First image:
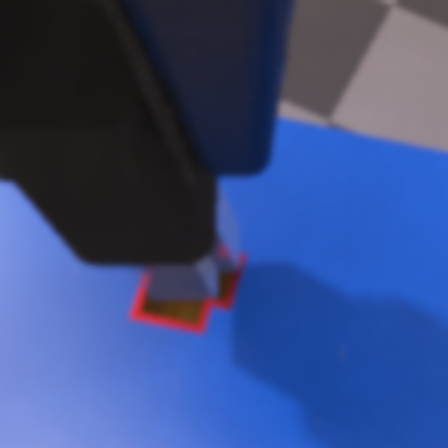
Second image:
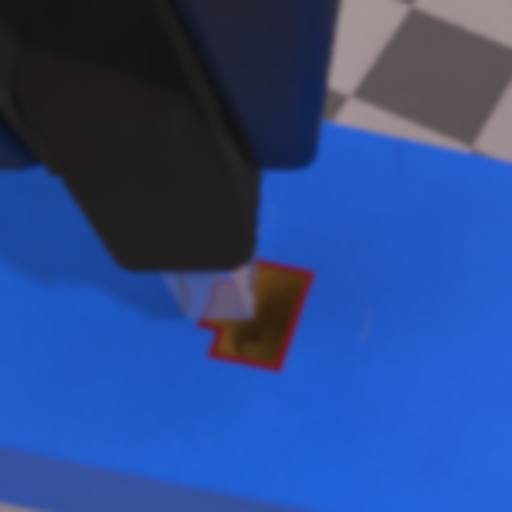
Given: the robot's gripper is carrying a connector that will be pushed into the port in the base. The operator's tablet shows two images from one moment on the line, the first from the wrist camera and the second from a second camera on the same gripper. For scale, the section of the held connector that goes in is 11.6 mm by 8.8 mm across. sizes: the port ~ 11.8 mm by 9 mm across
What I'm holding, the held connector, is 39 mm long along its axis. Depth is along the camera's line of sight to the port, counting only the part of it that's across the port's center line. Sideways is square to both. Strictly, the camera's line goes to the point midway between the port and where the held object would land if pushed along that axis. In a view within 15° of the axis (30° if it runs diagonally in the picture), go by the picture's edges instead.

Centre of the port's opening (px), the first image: (183, 270)
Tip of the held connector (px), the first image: (187, 250)
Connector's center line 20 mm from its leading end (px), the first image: (133, 160)
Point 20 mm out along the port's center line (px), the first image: (128, 200)
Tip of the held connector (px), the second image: (224, 270)
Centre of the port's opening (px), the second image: (262, 313)
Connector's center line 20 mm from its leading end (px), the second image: (177, 168)
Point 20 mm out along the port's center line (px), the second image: (229, 218)
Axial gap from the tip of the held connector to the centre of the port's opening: 8.4 mm
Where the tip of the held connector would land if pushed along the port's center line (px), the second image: (238, 307)
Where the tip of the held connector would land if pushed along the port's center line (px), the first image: (206, 276)

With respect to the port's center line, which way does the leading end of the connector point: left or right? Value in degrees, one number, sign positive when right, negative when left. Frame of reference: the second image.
1.9

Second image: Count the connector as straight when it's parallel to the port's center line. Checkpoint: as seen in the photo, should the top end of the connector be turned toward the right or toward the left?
right

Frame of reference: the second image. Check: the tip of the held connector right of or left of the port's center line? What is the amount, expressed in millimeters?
2.2 mm left

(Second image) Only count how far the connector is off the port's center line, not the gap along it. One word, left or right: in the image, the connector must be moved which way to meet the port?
right

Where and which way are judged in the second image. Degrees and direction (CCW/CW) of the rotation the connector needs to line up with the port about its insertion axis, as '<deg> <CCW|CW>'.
13.5 CW

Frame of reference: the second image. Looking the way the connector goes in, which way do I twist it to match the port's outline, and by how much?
Clockwise, 13.5°

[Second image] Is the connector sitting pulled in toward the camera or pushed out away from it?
Pushed out away from the camera, 1.7 mm.

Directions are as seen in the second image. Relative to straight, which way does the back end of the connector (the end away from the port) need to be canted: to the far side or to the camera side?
Far side

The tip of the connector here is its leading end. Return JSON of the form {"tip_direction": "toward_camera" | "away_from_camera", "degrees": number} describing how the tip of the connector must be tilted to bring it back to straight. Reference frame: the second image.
{"tip_direction": "toward_camera", "degrees": 2.0}
